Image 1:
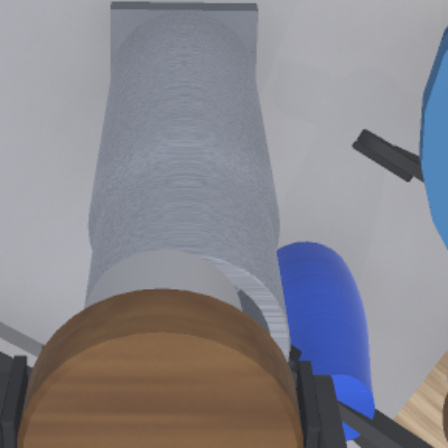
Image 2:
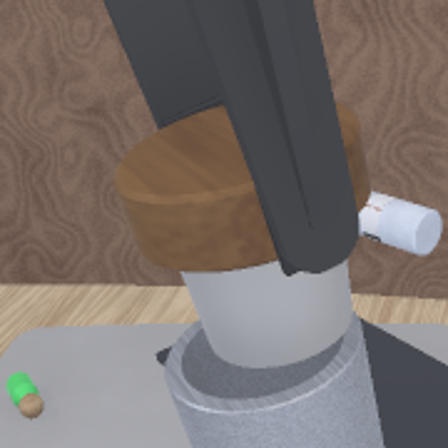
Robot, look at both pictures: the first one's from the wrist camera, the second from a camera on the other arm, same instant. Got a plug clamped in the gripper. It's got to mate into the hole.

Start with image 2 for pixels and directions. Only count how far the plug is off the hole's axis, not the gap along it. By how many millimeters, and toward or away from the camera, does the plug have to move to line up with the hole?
5 mm toward the camera.
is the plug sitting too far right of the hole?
yes
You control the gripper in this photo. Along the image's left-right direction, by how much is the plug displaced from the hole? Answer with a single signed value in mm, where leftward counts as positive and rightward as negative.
-4 mm
